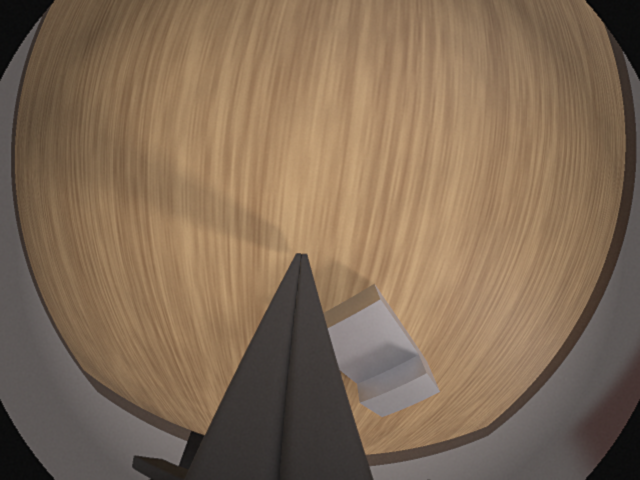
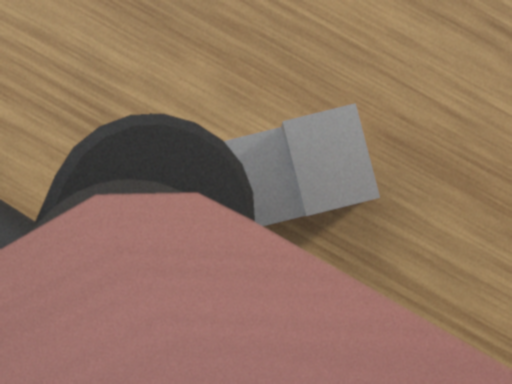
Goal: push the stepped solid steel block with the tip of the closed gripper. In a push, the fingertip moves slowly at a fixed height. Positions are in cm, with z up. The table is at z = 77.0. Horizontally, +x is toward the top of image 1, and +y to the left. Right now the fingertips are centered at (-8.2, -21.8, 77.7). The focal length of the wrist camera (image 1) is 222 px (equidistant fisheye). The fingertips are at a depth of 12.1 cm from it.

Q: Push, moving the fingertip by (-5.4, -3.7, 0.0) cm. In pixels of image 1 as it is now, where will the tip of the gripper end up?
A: (360, 331)

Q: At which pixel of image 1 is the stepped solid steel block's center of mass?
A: (384, 365)

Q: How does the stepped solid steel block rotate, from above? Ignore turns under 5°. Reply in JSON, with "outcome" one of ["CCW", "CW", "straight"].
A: {"outcome": "straight"}
